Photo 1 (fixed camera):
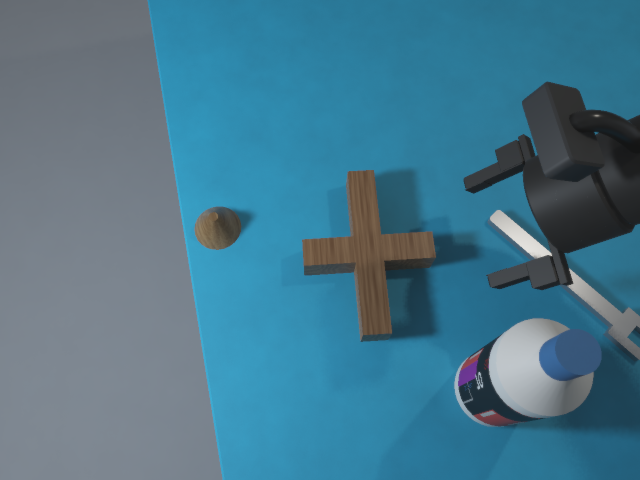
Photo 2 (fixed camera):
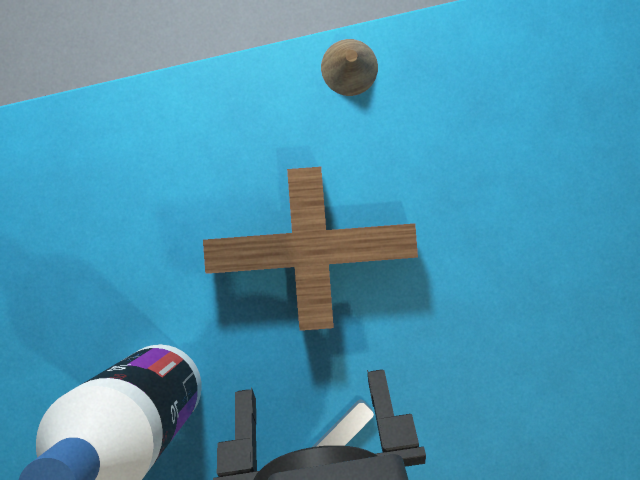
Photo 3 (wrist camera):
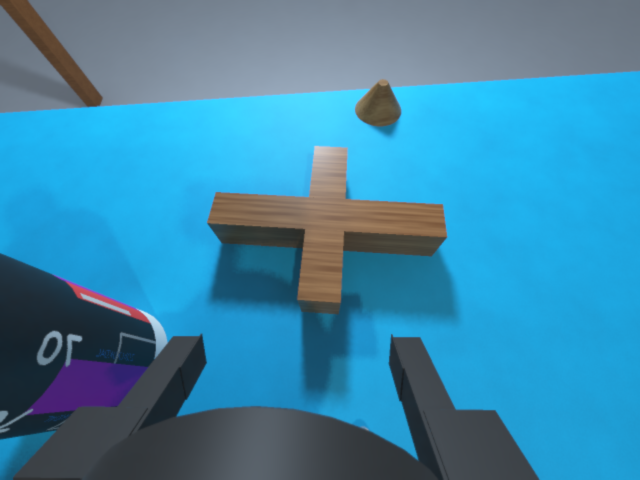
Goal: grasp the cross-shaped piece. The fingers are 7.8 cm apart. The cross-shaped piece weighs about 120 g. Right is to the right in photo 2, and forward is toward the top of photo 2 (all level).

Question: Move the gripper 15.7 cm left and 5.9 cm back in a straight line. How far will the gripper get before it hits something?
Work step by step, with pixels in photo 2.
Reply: Path of the gripper's tip: (310, 384) to (78, 471)
Height above the table: 7.1 cm to 7.1 cm
After 4.2 cm, a finger hits the bottle at (177, 414).
Answer: About 4.2 cm
